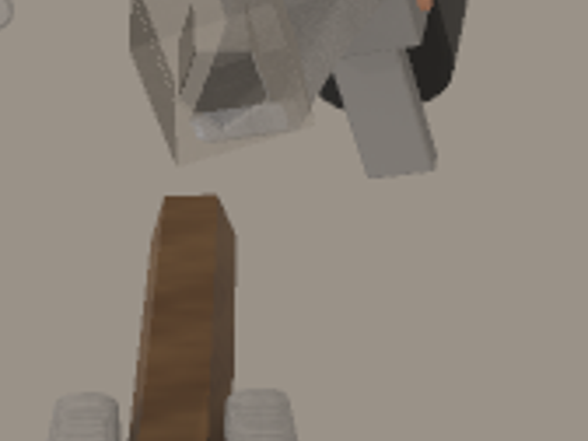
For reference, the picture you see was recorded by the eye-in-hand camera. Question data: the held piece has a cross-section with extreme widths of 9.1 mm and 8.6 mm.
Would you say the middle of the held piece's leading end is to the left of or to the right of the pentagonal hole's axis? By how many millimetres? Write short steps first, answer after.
Tip at (193, 225), pentagonal hole at (223, 87)
Gap along the axis ≈ 23.5 mm
Pushed straight in, it lands at (188, 118)
Its miss has a component of 36.7 px left
Scale that way ≈ 8.24 px/mm
Offset = 36.7 / 8.24 = 4.5 mm
Answer: left, 4.5 mm
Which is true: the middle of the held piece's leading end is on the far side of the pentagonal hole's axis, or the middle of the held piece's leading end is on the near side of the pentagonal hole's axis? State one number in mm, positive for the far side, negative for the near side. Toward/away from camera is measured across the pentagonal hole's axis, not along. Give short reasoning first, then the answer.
Tip at (193, 225), pentagonal hole at (223, 87)
Gap along the axis ≈ 23.5 mm
Pushed straight in, it lands at (188, 118)
Its miss has a component of 28.2 px to the far side
Scale that way ≈ 7.25 px/mm
Offset = 28.2 / 7.25 = 3.9 mm
Answer: 3.9
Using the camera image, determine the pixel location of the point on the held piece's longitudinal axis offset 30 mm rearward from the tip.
(179, 424)
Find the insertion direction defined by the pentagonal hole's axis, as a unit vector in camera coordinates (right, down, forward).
[-0.04, -0.45, 0.89]
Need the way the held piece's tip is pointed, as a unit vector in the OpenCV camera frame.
[0.02, -0.47, 0.88]
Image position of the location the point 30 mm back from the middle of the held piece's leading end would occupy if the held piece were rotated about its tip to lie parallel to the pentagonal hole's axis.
(200, 419)
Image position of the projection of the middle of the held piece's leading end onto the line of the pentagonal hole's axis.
(233, 192)
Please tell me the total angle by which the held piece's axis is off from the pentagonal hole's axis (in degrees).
4°
